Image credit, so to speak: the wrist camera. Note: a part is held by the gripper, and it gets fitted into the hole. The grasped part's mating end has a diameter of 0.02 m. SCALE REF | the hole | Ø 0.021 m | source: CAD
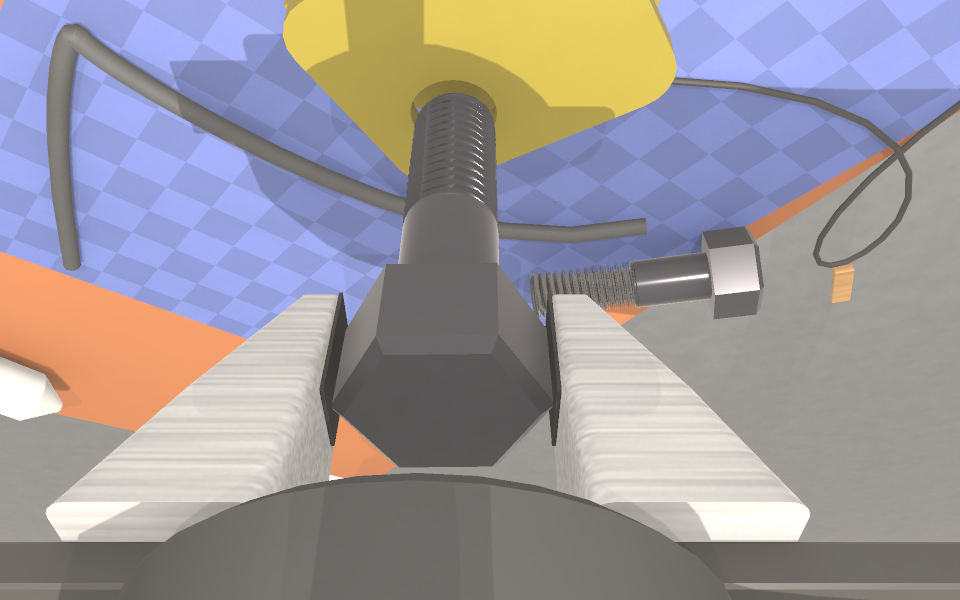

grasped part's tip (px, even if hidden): (455, 128)
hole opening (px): (453, 114)
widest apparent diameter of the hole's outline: 86 px
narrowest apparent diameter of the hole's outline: 64 px
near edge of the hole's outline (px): (454, 80)
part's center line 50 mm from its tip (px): (449, 256)
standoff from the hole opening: 2.5 mm
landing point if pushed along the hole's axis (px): (455, 120)

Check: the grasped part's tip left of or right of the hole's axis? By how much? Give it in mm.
right, 0.4 mm

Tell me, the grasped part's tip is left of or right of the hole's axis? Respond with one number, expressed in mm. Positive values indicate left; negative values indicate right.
-0.4

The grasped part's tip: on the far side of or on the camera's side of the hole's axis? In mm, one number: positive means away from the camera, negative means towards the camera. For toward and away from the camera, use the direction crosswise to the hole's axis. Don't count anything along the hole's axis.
2.2

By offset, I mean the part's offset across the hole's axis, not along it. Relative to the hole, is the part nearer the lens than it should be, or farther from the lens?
Farther

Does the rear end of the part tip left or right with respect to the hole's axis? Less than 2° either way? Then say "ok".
ok

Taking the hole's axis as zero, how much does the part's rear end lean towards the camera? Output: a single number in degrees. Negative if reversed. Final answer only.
15
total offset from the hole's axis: 2.3 mm
